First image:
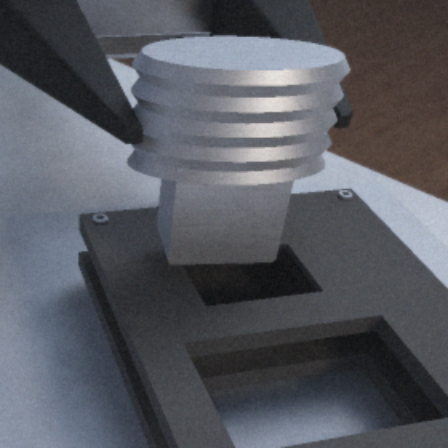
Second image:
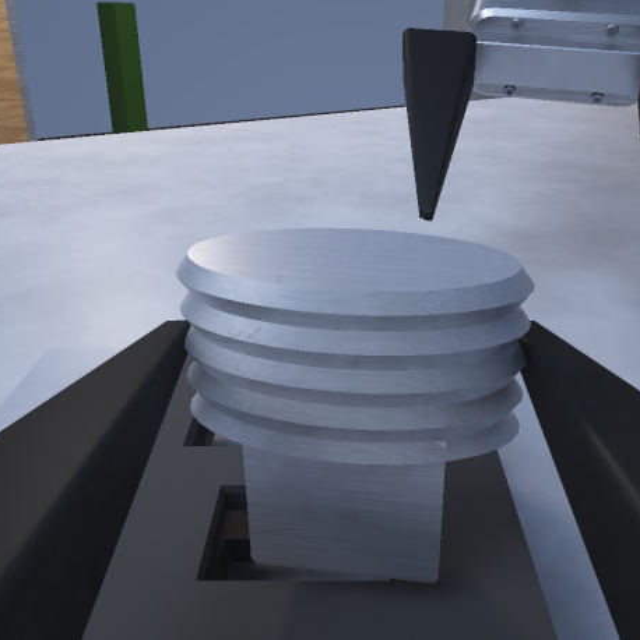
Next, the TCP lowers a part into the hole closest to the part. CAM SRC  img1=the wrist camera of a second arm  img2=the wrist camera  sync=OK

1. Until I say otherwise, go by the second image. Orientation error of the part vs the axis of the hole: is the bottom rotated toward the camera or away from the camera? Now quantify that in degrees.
away, 1°
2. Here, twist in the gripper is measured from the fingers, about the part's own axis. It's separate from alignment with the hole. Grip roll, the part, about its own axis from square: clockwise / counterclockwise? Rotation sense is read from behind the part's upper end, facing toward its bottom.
clockwise
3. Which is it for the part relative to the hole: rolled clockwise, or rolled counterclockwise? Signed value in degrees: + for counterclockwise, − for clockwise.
-8
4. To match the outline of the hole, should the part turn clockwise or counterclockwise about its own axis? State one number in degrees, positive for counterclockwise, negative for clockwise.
8
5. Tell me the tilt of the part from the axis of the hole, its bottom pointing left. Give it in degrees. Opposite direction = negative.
0
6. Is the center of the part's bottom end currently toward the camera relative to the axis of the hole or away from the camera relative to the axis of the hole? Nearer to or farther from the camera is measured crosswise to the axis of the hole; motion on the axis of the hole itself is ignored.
toward
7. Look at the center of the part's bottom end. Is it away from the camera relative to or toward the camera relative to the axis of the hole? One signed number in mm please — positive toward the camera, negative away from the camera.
7.5
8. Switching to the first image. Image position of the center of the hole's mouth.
(248, 273)
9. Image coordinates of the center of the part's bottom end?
(214, 245)
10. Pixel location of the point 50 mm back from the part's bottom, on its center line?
(242, 64)
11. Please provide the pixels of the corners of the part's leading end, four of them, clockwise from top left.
(159, 229), (255, 227), (272, 262), (170, 265)
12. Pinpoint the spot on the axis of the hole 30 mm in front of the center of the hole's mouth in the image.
(268, 177)
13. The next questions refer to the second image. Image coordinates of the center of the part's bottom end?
(351, 531)
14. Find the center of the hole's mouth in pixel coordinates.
(304, 528)
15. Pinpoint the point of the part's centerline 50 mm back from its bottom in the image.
(350, 273)
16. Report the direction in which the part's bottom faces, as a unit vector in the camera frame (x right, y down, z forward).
[0.00, 0.92, 0.39]
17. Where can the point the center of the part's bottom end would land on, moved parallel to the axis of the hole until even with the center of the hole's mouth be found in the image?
(351, 557)
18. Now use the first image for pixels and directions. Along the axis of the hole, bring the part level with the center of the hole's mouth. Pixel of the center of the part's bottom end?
(211, 262)
